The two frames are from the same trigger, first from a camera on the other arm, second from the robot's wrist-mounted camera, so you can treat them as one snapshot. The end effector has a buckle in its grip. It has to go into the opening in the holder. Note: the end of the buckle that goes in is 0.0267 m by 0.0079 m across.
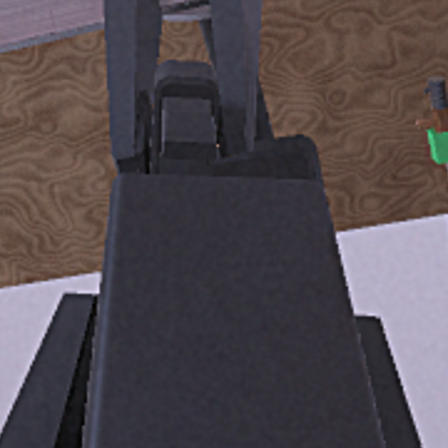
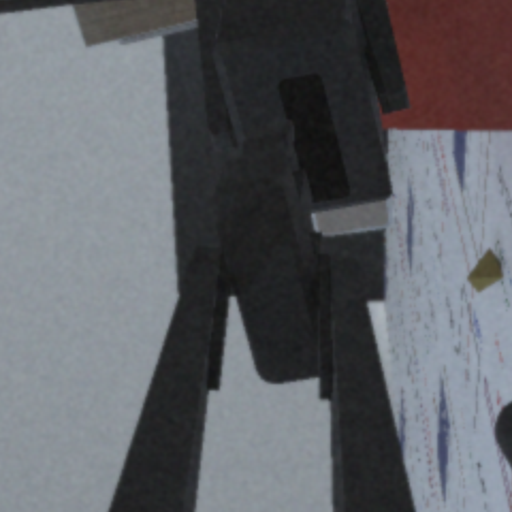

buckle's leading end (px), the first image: [185, 221]
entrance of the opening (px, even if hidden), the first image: [224, 284]
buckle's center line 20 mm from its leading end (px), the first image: [183, 177]
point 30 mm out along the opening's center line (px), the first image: [217, 174]
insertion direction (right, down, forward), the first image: [-0.03, 0.31, -0.95]
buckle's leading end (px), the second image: [287, 186]
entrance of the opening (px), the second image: [314, 139]
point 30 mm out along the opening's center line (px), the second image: [316, 226]
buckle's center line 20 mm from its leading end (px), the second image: [279, 231]
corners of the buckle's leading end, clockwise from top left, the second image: [249, 127], [291, 118], [325, 244], [283, 252]
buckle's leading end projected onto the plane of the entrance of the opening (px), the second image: [288, 143]
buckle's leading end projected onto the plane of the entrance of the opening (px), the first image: [185, 283]
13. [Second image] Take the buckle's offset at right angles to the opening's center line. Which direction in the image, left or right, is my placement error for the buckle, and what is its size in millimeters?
Left, 5.0 mm
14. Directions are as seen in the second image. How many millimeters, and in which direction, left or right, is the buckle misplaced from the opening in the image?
5.0 mm, left
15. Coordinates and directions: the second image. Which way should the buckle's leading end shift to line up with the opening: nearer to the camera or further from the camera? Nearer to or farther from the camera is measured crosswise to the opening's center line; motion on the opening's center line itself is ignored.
nearer
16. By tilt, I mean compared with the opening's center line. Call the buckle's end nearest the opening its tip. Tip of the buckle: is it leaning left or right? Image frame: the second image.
Right.
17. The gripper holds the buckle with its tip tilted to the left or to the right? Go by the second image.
The tip is tilted to the right.
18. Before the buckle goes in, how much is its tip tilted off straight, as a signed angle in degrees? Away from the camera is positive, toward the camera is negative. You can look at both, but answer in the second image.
+10°
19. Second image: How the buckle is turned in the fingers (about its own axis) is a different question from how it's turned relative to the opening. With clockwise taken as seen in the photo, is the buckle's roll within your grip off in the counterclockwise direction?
Yes
